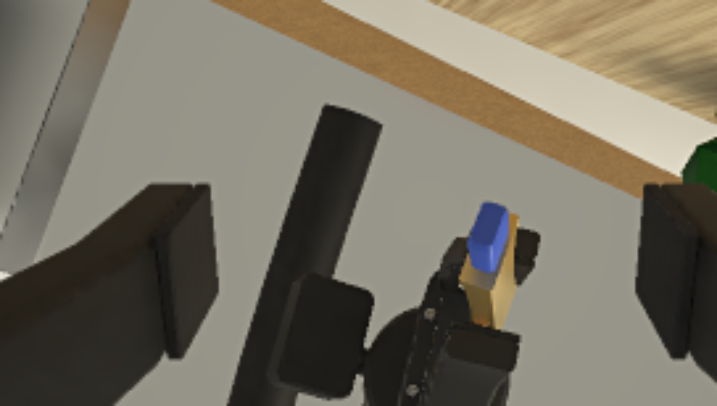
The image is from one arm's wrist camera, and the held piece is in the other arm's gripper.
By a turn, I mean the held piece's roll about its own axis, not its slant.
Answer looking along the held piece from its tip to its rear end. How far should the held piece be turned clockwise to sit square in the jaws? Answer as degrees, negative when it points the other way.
-8
